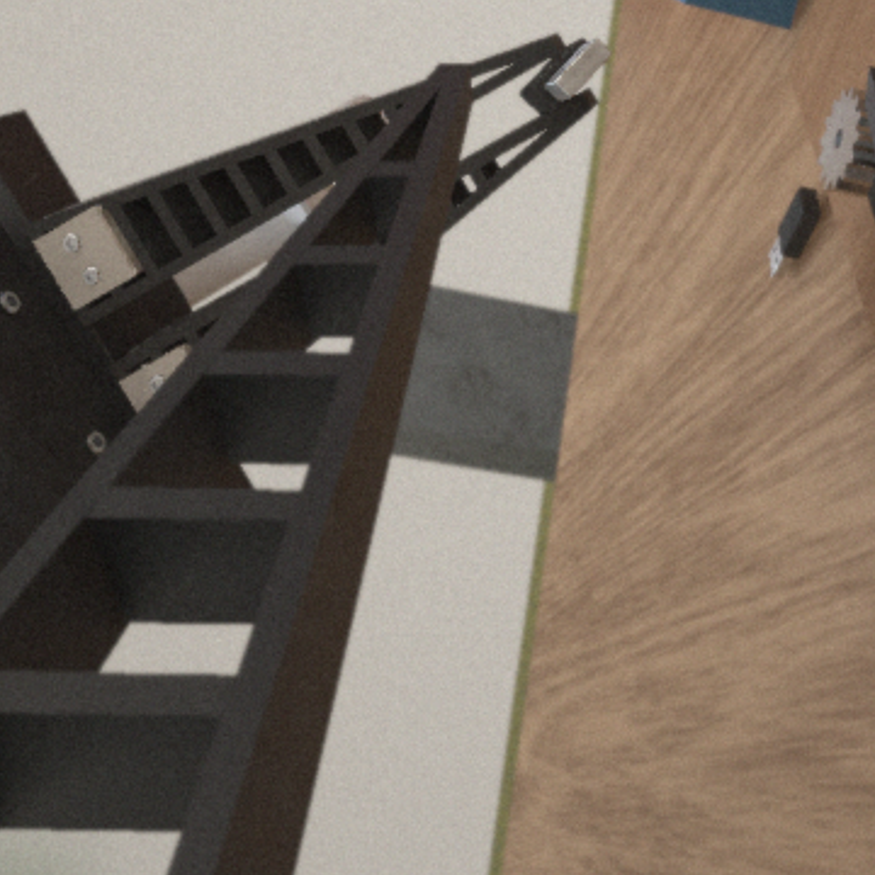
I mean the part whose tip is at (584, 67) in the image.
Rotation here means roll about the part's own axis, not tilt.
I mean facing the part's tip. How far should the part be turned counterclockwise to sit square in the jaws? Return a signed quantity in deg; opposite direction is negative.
-16

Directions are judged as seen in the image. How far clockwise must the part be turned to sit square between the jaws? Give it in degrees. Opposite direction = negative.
16

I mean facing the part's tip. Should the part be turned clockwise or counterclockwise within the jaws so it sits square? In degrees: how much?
clockwise, 16°

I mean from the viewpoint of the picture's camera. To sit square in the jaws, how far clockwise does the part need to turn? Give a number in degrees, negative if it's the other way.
16
